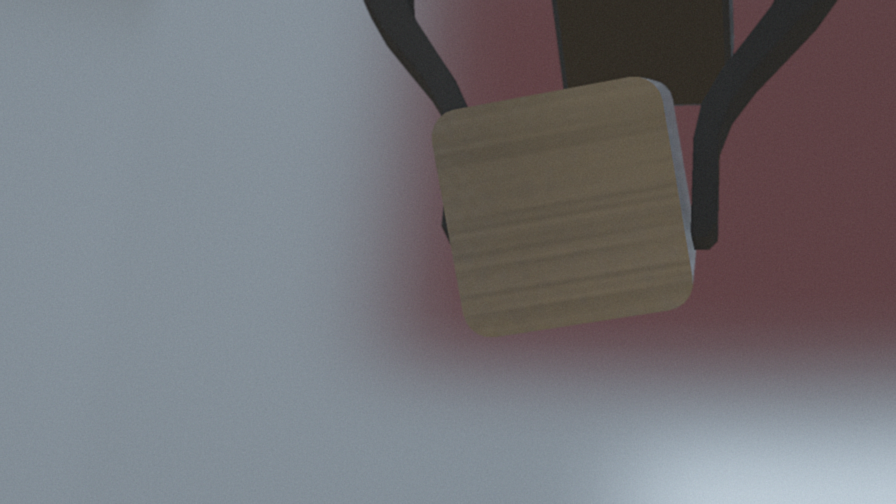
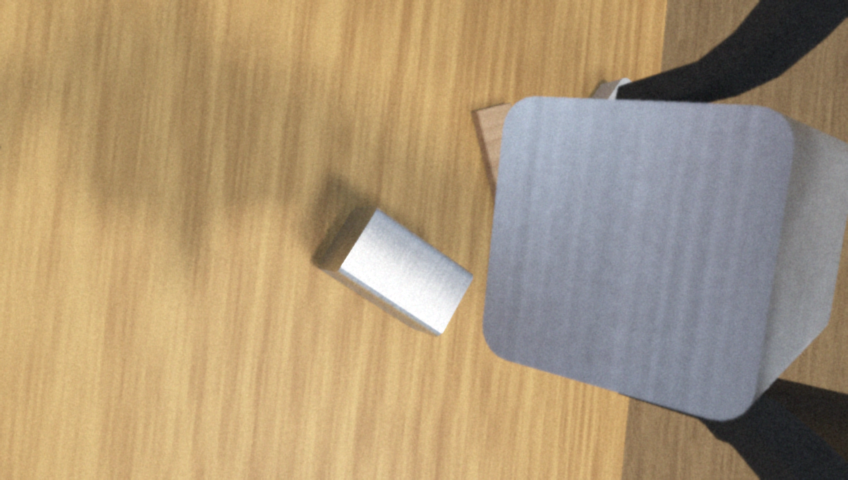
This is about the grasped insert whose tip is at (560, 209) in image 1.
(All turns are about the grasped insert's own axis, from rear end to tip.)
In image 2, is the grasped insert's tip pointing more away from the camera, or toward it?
Away
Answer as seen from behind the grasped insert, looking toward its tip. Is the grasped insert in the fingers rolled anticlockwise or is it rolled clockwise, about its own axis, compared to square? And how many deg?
Clockwise, 9°
